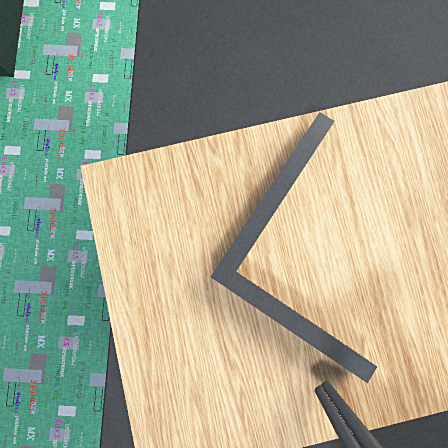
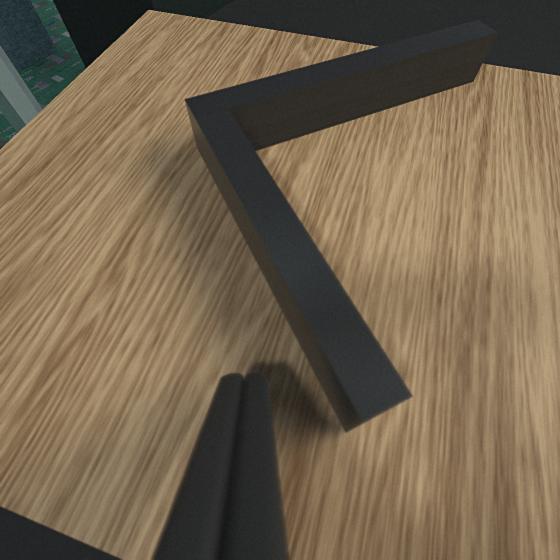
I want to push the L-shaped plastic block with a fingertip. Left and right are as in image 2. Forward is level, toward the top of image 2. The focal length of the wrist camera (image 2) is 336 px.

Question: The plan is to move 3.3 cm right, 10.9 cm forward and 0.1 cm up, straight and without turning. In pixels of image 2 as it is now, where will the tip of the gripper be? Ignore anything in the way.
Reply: (329, 132)

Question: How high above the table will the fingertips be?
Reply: 1.6 cm

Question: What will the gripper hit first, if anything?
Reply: The L-shaped plastic block

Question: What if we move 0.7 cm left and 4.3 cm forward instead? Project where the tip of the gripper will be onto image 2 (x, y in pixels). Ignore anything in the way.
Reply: (230, 255)

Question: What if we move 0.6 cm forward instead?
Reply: (245, 359)
